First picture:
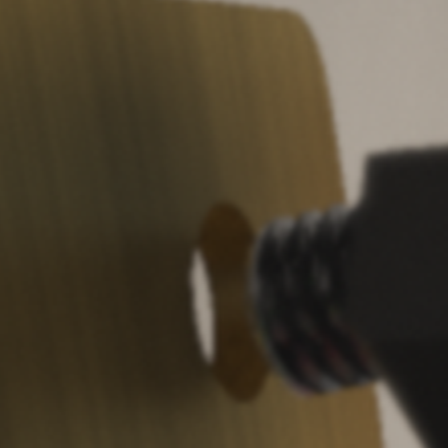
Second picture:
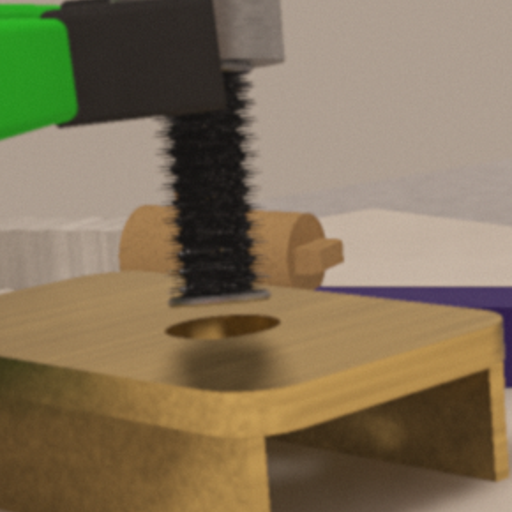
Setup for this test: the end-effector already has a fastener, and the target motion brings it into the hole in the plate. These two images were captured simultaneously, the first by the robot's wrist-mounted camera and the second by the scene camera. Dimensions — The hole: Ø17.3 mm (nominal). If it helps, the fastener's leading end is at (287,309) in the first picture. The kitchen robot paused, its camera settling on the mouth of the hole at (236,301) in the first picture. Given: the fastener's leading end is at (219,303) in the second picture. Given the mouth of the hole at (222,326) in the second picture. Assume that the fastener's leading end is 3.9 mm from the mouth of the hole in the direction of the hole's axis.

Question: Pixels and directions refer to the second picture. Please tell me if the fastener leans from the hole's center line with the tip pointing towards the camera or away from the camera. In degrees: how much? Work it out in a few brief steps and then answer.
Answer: If it were straight, the fastener would be seen about 79° from end-on
It's seen about 88° from end-on
Its back end leans 88 - 79 = 9° away from the camera, so its tip points towards the camera
Answer: towards, 9°

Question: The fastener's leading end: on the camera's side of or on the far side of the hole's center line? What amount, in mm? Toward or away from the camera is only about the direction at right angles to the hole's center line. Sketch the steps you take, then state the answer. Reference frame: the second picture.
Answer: The second picture: tip at (219,303), hole at (222,326)
The first picture: tip at (287,309), hole at (236,301)
Let g be the gap along the axis, d the offset away from the second picture's camera, and s the offset to the right in the second picture
s ≈ -0.2 mm
In the second picture it looks 3.4 mm out along the axis: 0.98 g + 0.2 d = 3.4
In the first picture it looks 1.2 mm across the axis (down is positive): -0.56 d - 0.83 s = 1.2
Solving: g = 3.8 mm, d = -1.8 mm
Answer: camera's side, 1.8 mm

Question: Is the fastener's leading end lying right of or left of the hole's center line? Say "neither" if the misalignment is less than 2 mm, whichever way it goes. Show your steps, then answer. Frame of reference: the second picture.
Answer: Tip at (219,303), hole at (222,326)
Gap along the axis ≈ 3.9 mm
Pushed straight in, it lands at (221,328)
Its miss has a component of 1.4 px left
Scale that way ≈ 6.79 px/mm
Offset = 1.4 / 6.79 = 0.2 mm
Answer: neither
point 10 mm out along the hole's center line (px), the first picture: (350,287)
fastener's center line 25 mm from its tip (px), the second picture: (206,134)
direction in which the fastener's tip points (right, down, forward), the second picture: [0.08, 1.00, 0.00]
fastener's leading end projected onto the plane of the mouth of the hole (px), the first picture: (244,314)

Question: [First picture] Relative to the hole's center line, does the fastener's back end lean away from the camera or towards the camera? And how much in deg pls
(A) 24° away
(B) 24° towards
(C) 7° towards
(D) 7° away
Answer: C

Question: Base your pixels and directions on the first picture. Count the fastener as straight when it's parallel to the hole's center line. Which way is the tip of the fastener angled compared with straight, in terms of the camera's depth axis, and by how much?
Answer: Away from the camera, 7°
